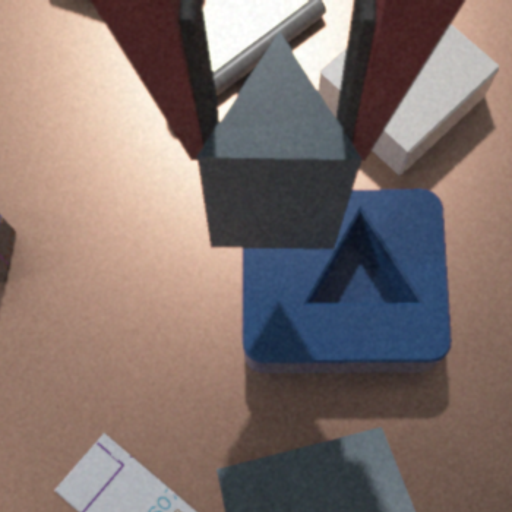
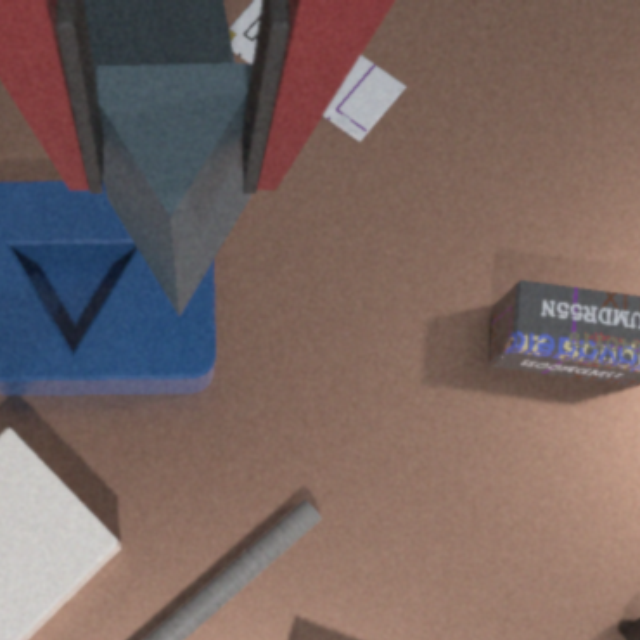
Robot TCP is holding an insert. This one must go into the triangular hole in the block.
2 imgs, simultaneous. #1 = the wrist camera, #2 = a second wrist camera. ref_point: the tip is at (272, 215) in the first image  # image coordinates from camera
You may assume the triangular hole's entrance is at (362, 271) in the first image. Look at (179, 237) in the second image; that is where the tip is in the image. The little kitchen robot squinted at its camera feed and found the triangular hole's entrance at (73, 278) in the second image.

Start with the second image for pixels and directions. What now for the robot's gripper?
Shift the insert 24.7 mm left and 7.9 mm away from the camera. Then guide it straight in.
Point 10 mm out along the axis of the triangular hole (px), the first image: (367, 259)
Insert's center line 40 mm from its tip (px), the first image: (278, 132)
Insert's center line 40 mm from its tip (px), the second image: (172, 135)
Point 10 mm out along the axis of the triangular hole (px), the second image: (68, 262)
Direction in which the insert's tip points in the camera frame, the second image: [0.04, 0.21, 0.98]
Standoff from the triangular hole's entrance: 32.0 mm
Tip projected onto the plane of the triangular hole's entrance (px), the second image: (179, 291)
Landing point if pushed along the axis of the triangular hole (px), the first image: (272, 259)
